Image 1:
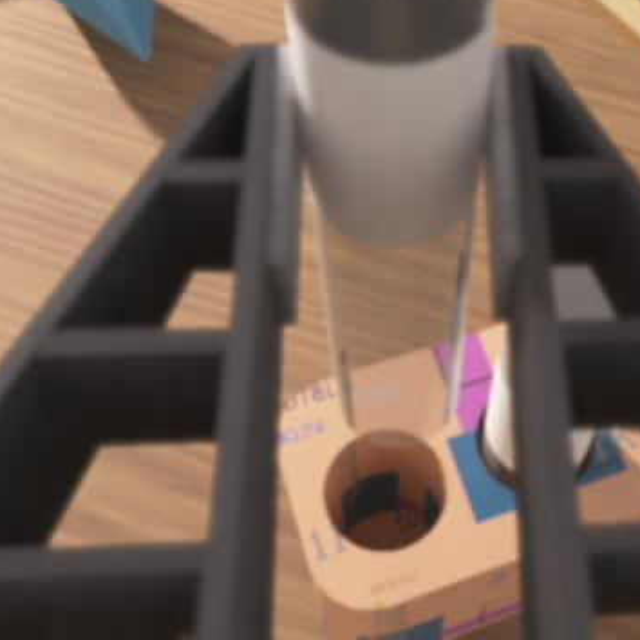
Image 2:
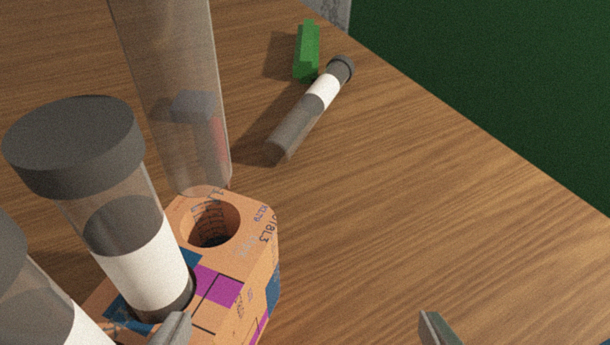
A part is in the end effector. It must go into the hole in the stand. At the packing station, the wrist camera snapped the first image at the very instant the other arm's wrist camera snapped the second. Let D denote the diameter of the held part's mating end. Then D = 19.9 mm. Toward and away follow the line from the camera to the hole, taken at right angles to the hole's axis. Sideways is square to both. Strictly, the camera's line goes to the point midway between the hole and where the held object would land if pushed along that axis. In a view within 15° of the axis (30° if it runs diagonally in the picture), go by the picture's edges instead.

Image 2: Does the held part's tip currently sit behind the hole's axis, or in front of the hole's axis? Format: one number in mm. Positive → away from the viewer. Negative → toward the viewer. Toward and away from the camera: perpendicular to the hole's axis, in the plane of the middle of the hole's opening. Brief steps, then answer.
Image 2: tip at [200, 175], hole at [210, 222]
Image 1: tip at [397, 392], hole at [385, 489]
Let g be the gap along the axis, d the offset away from image 2's camera, and s the offset to the right in image 2
s ≈ 0.8 mm
In image 2 it looks 15.2 mm out along the axis: 0.62 g + 0.78 d = 15.2
In image 1 it looks 15.2 mm out along the axis: 0.29 g - 0.82 d + 0.49 s = 15.2
Solving: g = 32.7 mm, d = -6.5 mm
Answer: -6.5

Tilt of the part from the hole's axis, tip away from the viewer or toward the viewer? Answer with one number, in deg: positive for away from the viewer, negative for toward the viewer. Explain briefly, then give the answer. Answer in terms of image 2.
If it were straight, the part would be seen about 46° from end-on
It's seen about 44° from end-on
Its tail end leans 46 - 44 = 2° toward the viewer, so its tip points away from the viewer
Answer: 2

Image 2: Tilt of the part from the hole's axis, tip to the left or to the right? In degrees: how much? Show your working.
Tip at [200, 175]
50 mm back along its center line: [163, 17]
If it were straight, that would be at [157, 15]
The difference has a component of 4.5 px to the right
At about 4.85 px/mm, that's 4.5 / 4.85 = 0.9 mm
Its tail end leans asin(0.9 / 50) = 1° that way, so its tip points to the left
Answer: Left, 1°
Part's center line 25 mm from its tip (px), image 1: [396, 321]
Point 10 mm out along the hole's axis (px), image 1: [385, 472]
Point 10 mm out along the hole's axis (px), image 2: [206, 206]
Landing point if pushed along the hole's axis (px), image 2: [216, 234]
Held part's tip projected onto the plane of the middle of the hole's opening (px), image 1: [398, 457]

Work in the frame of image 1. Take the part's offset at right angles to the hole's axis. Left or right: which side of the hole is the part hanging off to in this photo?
right

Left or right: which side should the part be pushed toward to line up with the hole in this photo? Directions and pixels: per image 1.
left
